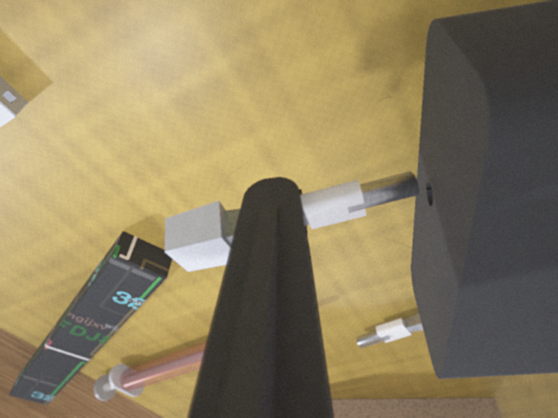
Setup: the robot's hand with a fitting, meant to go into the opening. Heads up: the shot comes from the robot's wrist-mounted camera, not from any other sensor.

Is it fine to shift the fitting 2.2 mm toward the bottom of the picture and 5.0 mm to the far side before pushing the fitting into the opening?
Not yet. Tilt the fitting's back end 8 deg toward the top of the picture, pivoting on its tip. Twist it 16 deg counterclockwise, as seen from its back end. Then make that move, and guide it straight in.
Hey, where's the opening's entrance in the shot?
(429, 194)
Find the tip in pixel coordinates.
(416, 184)
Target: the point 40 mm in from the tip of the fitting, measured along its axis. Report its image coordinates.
(207, 237)
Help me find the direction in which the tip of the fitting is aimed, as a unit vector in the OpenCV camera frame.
[0.96, -0.25, -0.15]
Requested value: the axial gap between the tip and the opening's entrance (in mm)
3.2 mm
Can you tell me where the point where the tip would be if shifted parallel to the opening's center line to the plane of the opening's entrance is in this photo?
(434, 182)
